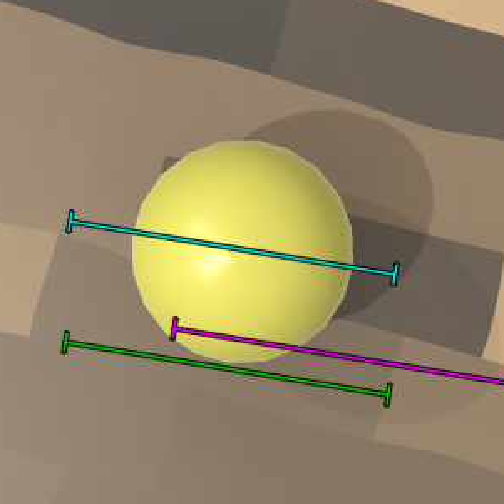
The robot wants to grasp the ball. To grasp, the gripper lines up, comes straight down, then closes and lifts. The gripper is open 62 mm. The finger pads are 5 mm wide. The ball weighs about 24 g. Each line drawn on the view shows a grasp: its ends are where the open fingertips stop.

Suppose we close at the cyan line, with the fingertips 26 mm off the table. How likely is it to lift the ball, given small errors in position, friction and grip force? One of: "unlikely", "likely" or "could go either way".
likely
